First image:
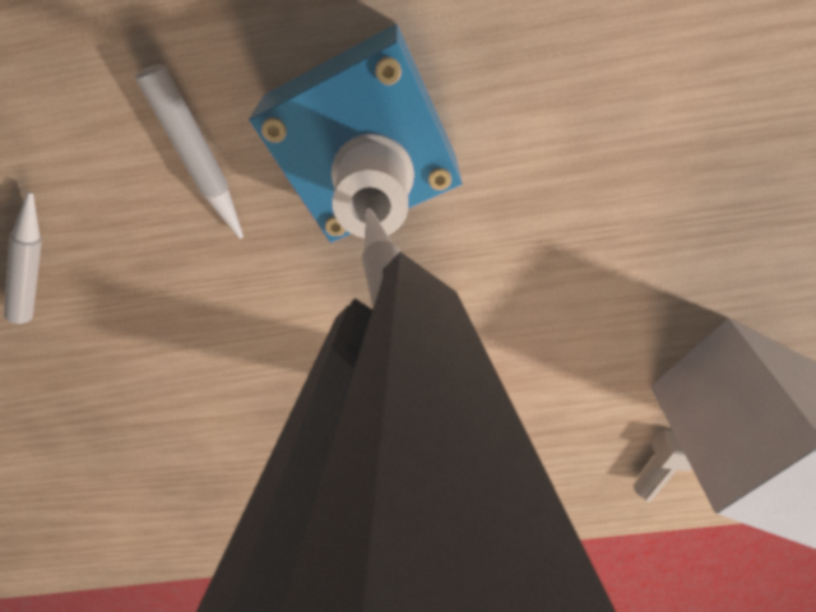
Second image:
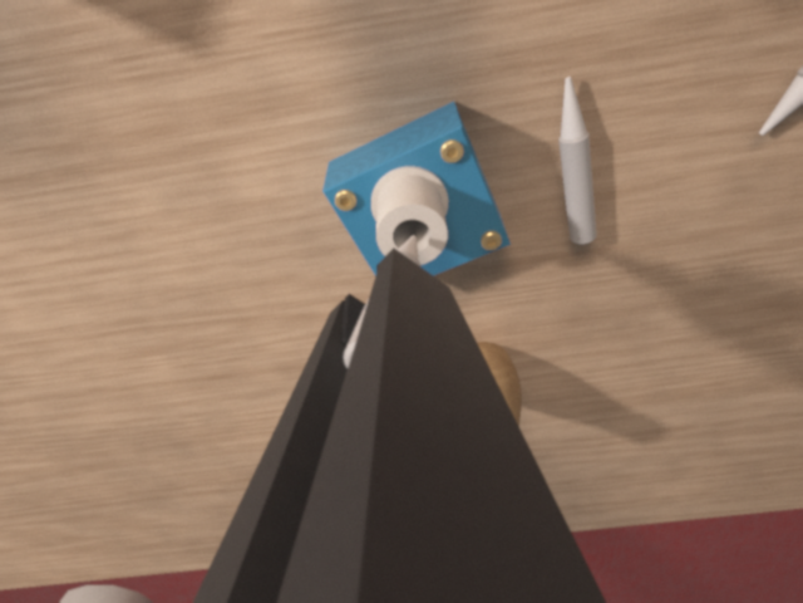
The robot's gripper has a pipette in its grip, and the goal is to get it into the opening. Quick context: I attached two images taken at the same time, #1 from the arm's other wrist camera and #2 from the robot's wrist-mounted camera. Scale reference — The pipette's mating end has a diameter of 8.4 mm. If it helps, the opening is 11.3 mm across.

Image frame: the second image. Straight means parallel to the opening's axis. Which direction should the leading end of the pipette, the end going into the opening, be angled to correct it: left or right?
left

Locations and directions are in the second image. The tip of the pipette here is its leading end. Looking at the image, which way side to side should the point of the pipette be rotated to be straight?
Left

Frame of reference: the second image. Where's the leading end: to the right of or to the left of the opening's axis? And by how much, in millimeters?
0.5 mm right

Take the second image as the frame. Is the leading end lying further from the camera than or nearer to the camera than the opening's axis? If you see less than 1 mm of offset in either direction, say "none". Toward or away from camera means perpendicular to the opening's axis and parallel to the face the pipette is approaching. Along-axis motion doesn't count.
none

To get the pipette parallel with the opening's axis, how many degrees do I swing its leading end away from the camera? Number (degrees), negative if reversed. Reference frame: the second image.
-8.5

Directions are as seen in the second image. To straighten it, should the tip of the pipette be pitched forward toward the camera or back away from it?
The tip should be pitched forward toward the camera.
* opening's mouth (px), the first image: x=370, y=205
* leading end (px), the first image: x=368, y=210
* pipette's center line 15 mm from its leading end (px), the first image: x=377, y=244
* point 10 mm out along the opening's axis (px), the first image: x=369, y=223
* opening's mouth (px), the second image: x=411, y=236
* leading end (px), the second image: x=413, y=238
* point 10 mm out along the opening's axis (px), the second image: x=413, y=255
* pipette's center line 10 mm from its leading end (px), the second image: x=408, y=252
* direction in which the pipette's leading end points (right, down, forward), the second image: [0.16, -0.49, 0.86]
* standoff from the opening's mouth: 1.9 mm
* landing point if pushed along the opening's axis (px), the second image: x=413, y=235
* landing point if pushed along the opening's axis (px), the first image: x=369, y=207

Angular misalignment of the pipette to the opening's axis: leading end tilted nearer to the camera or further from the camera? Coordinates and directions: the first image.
nearer

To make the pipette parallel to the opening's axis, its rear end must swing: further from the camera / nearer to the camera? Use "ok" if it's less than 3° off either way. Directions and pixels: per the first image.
nearer
